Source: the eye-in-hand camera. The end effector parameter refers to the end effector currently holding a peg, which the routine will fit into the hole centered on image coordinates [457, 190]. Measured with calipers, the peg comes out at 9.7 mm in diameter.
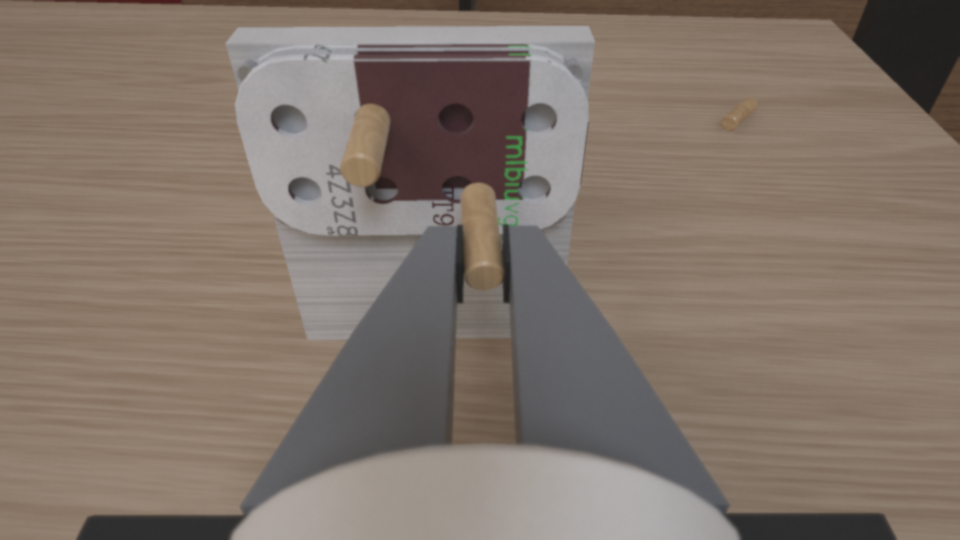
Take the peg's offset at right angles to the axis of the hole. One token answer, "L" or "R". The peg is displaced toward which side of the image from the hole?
R

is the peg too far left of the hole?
no

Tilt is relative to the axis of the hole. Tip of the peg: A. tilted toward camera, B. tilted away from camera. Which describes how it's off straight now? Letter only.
A

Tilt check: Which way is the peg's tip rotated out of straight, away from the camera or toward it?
The tip is rotated 2.0° toward the camera.

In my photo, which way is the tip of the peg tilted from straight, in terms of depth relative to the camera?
Toward the camera

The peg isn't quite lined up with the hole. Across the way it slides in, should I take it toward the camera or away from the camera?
away

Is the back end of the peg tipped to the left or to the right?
right

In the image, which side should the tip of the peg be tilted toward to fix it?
Right
